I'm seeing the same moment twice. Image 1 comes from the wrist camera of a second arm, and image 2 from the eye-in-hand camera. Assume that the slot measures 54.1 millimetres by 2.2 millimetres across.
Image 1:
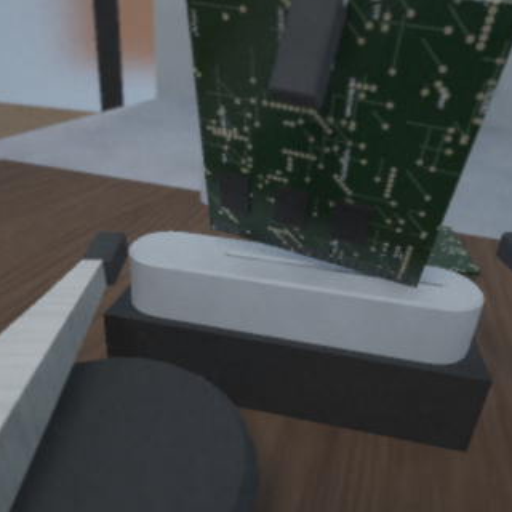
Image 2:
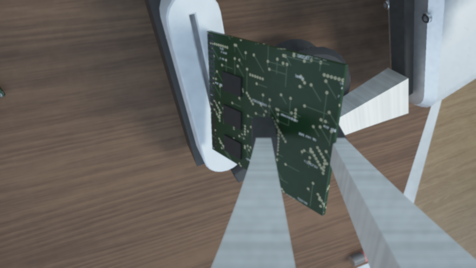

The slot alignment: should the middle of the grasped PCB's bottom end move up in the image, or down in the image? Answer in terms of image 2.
Up
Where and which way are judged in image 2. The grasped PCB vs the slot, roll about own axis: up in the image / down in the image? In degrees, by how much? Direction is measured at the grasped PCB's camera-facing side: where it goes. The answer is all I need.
11° up
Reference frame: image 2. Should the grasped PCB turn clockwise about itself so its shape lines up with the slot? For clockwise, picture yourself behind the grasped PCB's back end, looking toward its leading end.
No
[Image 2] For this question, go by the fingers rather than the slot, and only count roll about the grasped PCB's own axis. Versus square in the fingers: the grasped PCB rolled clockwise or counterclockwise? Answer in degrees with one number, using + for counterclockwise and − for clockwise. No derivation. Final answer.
0
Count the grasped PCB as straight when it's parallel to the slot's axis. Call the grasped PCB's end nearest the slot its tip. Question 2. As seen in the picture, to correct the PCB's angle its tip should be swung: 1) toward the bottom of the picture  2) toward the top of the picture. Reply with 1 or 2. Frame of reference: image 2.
2
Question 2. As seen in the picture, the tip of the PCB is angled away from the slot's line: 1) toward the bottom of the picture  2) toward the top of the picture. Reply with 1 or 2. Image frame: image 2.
1
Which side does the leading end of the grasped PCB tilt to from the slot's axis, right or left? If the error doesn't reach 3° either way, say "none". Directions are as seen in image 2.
Left
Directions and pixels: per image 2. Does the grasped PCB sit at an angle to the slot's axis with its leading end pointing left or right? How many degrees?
22° left
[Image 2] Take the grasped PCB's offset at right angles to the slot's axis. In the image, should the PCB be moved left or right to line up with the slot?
Left
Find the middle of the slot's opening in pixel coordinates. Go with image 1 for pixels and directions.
(331, 268)
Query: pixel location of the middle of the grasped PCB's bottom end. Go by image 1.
(307, 254)
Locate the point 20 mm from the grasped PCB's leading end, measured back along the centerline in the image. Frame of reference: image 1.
(314, 193)
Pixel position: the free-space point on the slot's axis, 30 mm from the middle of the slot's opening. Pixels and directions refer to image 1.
(350, 149)
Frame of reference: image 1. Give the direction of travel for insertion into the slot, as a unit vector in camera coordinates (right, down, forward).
[-0.05, 0.90, 0.44]
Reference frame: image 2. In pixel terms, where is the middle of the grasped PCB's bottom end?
(211, 94)
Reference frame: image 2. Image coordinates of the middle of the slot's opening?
(206, 78)
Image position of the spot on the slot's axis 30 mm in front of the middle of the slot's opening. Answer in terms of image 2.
(229, 110)
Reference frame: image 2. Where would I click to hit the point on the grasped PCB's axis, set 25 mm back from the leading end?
(251, 112)
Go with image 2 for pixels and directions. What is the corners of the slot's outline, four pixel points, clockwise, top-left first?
(189, 15), (194, 14), (220, 129), (215, 130)
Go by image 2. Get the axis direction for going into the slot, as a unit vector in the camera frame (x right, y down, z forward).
[-0.35, -0.51, 0.79]
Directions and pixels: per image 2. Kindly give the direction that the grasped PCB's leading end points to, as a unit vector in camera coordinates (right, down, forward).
[-0.67, -0.35, 0.65]
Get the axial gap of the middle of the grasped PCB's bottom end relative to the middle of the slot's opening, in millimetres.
3
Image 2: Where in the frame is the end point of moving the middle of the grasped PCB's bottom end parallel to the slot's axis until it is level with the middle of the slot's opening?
(209, 92)
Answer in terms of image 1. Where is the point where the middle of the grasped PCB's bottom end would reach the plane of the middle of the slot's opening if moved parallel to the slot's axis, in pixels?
(306, 264)
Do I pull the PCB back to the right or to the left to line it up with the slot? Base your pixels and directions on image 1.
right
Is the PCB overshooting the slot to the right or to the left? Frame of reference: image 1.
left
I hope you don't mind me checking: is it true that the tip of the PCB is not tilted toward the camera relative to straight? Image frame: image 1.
Yes
